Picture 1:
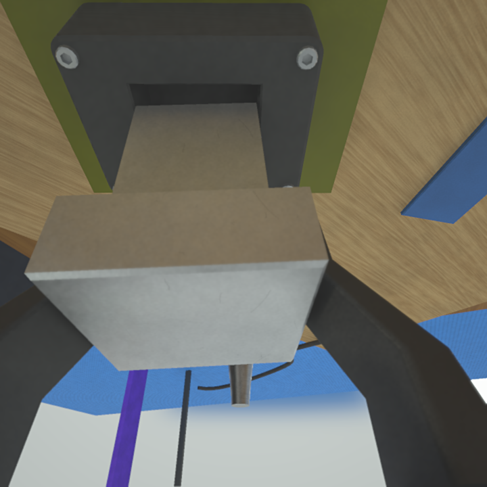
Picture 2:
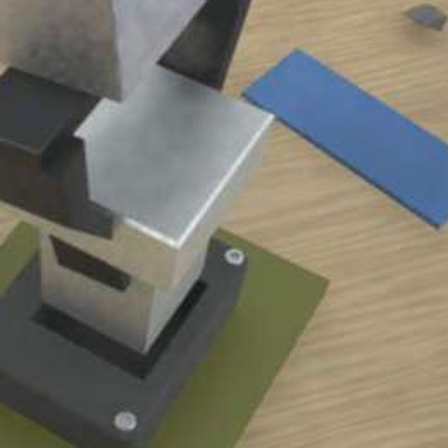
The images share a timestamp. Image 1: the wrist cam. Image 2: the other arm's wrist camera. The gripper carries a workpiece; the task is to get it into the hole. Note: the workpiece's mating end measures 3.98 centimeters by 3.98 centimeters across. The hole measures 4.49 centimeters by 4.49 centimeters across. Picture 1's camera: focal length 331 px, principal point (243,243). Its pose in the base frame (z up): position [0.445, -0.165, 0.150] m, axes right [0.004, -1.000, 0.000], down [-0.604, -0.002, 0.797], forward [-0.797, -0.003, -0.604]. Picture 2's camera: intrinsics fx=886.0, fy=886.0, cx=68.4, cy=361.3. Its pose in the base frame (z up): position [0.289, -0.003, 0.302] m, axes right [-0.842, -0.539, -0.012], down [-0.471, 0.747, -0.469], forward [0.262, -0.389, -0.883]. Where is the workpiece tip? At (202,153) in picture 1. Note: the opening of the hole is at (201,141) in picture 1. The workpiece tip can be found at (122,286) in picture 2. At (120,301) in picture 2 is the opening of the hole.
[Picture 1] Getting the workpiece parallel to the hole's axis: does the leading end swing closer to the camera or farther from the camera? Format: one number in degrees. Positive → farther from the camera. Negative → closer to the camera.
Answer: -1

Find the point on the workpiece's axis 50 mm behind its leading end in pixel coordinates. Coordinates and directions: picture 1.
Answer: (198,262)

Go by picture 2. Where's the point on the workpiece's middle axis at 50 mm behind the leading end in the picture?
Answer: (133,186)

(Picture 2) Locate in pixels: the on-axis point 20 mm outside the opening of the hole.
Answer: (122,268)

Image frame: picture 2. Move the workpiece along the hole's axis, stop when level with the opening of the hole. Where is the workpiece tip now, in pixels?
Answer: (121,298)

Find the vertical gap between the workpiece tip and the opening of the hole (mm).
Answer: 7.9 mm

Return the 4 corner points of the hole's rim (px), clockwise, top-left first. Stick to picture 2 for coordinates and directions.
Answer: (99,228), (208,283), (143,380), (31,318)

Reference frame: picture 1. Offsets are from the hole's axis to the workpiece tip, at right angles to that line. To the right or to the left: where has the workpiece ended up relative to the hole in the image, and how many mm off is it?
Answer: To the right, 1.0 mm

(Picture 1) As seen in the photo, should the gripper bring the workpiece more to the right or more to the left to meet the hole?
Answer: It should bring it more to the left.

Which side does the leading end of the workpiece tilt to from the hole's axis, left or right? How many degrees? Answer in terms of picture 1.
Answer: Left, 3 deg

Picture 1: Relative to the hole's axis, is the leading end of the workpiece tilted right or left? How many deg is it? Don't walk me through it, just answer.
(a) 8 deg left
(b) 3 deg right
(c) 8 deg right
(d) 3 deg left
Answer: d

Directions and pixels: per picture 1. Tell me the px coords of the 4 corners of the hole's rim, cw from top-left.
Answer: (128,85), (260,85), (256,184), (155,183)

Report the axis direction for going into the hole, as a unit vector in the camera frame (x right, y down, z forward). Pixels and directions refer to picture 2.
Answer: [0.01, 0.47, 0.88]

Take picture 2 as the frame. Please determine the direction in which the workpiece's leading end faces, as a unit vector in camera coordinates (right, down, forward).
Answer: [-0.01, 0.51, 0.86]

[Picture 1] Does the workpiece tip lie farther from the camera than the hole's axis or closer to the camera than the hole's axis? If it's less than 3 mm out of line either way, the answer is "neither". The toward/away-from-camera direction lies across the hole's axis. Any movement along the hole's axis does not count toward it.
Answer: neither

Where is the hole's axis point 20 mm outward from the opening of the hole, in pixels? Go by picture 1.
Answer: (196,175)

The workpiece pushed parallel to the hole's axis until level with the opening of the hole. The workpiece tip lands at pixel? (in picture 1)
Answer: (203,141)
